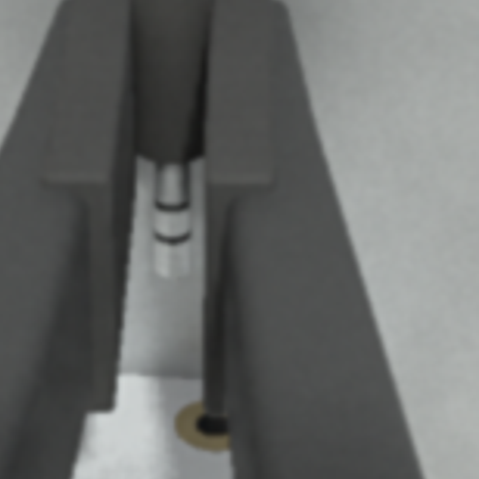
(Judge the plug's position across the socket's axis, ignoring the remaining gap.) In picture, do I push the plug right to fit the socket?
Yes
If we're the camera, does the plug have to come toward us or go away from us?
toward us
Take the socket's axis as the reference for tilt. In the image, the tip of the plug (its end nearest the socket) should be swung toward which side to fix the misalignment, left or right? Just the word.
left
